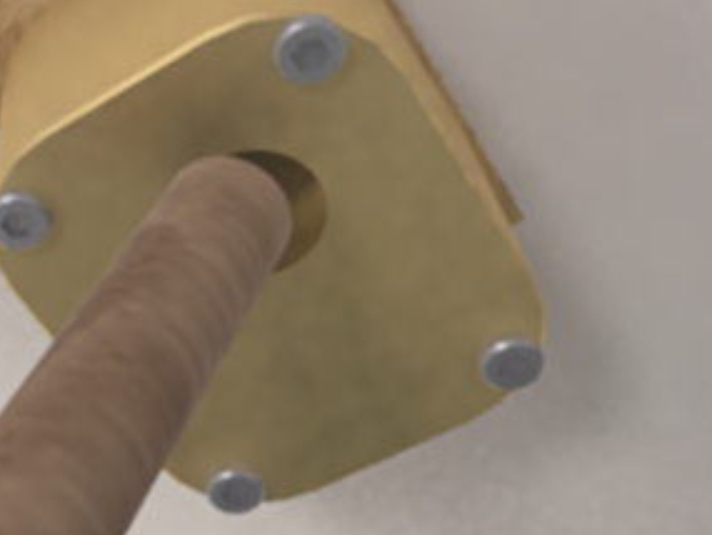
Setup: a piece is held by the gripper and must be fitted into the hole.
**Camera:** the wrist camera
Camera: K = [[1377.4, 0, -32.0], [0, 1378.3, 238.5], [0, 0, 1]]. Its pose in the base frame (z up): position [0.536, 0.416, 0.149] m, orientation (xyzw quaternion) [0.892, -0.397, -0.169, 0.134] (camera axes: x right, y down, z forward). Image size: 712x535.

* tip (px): (227, 215)
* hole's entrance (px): (252, 215)
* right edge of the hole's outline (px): (327, 202)
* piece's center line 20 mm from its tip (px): (144, 344)
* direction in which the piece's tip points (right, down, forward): [0.44, -0.47, 0.77]
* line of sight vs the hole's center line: 31 degrees
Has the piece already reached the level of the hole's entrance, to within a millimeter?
no
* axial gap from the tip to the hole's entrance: 8.0 mm
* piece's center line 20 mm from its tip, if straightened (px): (251, 363)
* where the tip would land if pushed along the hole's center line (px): (220, 167)
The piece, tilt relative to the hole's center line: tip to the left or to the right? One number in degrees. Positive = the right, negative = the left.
+21
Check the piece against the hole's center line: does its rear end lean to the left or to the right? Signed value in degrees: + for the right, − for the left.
-21
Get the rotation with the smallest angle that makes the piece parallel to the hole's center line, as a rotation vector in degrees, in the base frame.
[17, 13, 3]
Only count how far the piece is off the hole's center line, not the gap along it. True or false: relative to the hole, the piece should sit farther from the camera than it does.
True
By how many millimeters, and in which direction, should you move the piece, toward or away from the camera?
5.3 mm away from the camera
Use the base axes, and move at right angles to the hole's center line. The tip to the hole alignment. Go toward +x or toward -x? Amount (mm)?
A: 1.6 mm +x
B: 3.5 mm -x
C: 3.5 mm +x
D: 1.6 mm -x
D
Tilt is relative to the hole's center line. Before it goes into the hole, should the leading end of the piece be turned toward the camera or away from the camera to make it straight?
toward
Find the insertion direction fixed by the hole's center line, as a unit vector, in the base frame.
[0.05, 0.19, -0.98]
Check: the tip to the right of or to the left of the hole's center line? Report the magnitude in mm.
2.0 mm left
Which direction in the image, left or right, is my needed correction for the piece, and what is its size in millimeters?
Right, 2.0 mm
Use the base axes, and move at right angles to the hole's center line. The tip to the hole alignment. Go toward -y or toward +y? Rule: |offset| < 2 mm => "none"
-y
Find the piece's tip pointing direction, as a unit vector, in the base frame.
[0.27, -0.11, -0.96]
